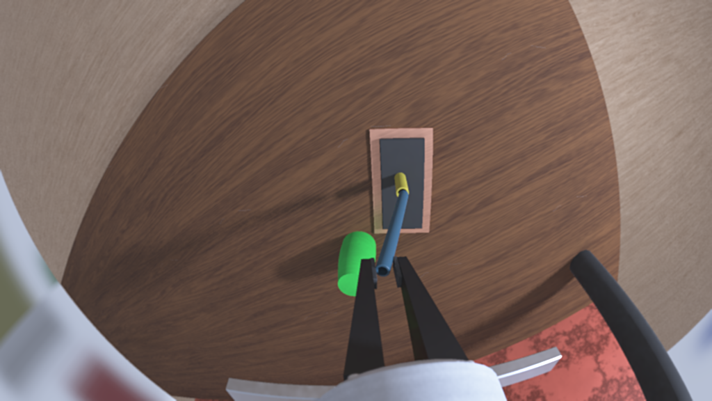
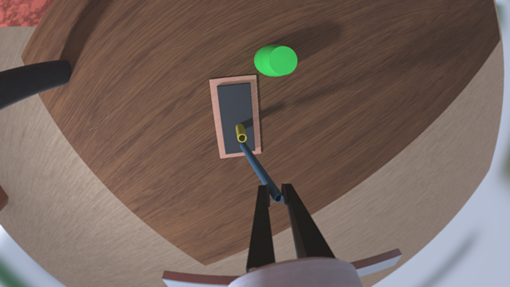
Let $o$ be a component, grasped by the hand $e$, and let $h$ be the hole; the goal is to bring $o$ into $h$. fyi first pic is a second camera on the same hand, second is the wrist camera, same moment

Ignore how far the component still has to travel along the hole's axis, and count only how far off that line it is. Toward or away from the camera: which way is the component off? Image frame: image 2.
Away from the camera
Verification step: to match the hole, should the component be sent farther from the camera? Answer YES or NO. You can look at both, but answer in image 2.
NO
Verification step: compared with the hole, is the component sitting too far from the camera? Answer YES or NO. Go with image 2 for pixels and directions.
YES
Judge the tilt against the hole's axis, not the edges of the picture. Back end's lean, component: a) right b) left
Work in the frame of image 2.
a
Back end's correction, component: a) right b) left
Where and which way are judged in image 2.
b
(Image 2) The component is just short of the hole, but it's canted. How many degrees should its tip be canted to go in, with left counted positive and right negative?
-9°
